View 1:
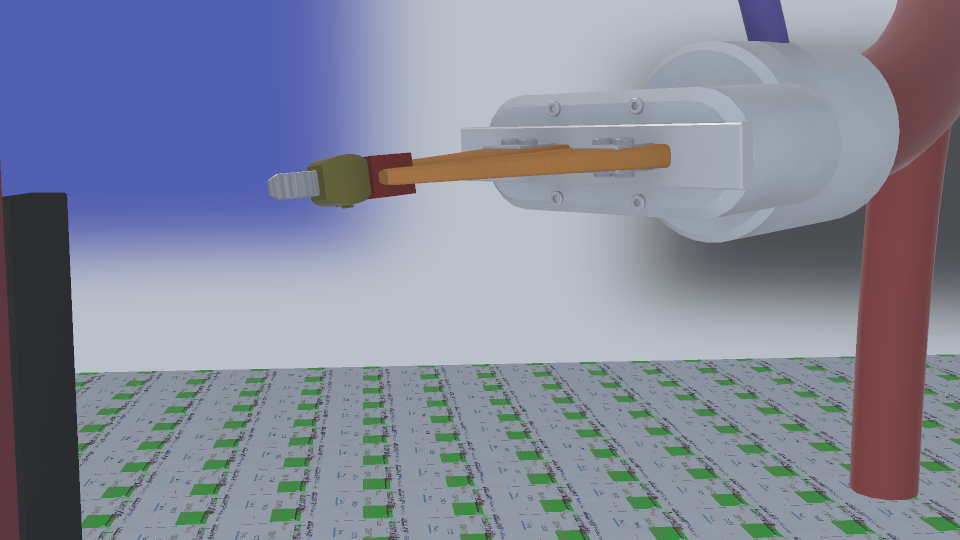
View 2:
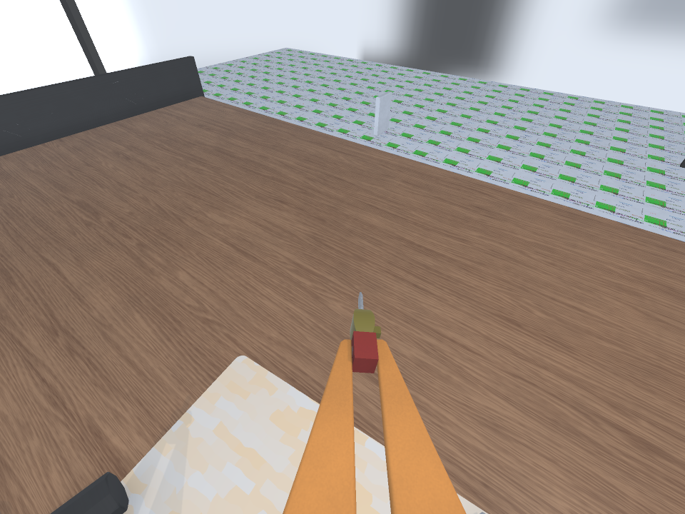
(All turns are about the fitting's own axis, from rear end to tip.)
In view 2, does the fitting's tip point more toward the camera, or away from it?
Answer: Away
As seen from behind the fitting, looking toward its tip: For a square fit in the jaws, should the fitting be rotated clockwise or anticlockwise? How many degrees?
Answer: Anticlockwise, 7 degrees
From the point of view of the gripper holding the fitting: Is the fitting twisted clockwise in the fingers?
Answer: Yes
